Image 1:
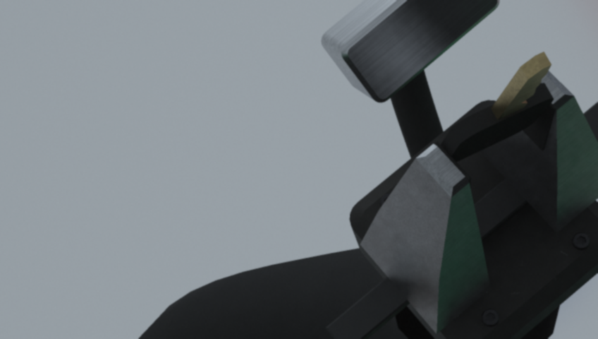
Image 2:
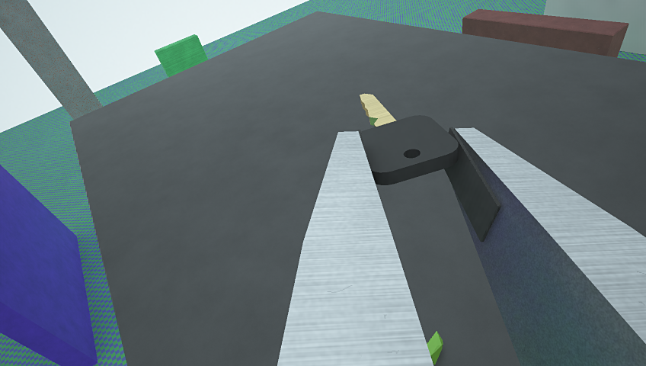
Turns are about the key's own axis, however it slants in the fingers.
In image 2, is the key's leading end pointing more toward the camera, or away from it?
Away
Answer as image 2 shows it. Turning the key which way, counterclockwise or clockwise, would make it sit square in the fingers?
Clockwise
